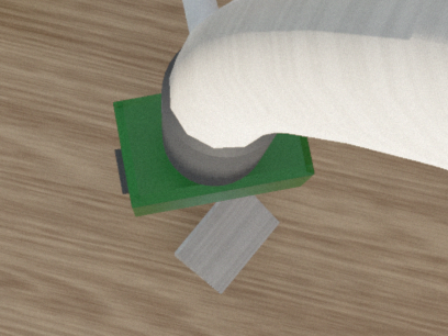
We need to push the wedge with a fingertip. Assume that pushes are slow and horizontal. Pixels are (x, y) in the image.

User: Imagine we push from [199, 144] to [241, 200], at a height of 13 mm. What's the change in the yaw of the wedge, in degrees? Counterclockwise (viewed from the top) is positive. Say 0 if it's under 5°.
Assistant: -25

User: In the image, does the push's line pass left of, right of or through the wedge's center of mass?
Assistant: Right of it

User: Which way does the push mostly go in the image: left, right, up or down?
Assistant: down
